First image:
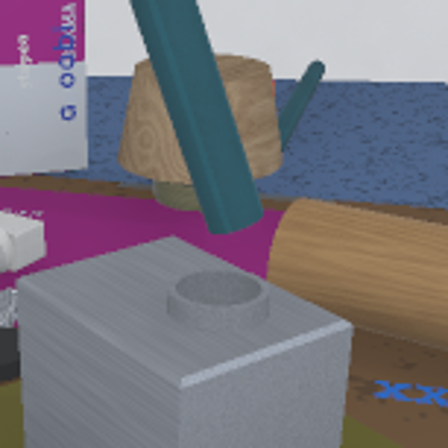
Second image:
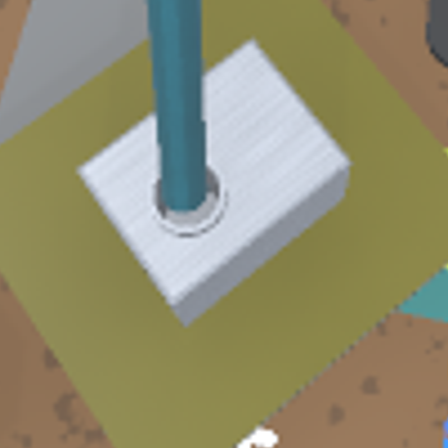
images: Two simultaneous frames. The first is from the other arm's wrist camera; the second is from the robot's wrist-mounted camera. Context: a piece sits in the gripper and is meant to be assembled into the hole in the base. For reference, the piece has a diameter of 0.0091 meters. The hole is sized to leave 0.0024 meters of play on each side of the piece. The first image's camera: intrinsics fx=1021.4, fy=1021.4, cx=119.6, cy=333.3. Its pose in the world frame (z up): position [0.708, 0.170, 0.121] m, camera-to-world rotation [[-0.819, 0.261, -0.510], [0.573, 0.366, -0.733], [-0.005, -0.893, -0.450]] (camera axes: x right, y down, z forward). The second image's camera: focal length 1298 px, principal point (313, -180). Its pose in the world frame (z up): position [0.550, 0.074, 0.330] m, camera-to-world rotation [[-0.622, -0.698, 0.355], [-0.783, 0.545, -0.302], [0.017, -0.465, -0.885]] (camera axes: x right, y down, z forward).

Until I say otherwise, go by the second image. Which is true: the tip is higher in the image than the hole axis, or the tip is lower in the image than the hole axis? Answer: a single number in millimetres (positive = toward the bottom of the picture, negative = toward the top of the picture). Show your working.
Tip at (184, 192), hole at (187, 192)
Gap along the axis ≈ 11.3 mm
Pushed straight in, it lands at (188, 203)
Its miss has a component of 11.2 px toward the bottom of the picture
Scale that way ≈ 4.9 px/mm
Offset = 11.2 / 4.9 = 2.3 mm
Final answer: 2.3
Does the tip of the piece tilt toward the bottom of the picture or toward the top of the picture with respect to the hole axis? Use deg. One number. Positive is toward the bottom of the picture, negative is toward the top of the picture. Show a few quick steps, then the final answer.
Tip at (184, 192)
50 mm back along its center line: (175, 36)
If it were straight, that would be at (163, 128)
The difference has a component of 97.6 px toward the top of the picture
At about 5.75 px/mm, that's 97.6 / 5.75 = 17.0 mm
Its back end leans asin(17.0 / 50) = 20° that way, so its tip points toward the bottom of the picture
Final answer: 20
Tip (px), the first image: (236, 221)
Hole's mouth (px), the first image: (218, 287)
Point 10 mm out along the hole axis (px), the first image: (221, 229)
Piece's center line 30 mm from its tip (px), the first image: (174, 36)
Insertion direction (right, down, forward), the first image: [0.00, 0.89, 0.45]
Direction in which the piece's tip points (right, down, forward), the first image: [0.34, 0.86, 0.39]
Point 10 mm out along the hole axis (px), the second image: (183, 182)
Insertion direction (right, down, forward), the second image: [-0.02, 0.47, 0.89]
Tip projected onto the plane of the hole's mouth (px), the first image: (232, 286)
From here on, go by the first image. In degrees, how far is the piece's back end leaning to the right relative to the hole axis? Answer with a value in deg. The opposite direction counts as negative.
-20
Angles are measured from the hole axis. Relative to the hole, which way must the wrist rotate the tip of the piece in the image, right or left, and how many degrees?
Left, 20 degrees
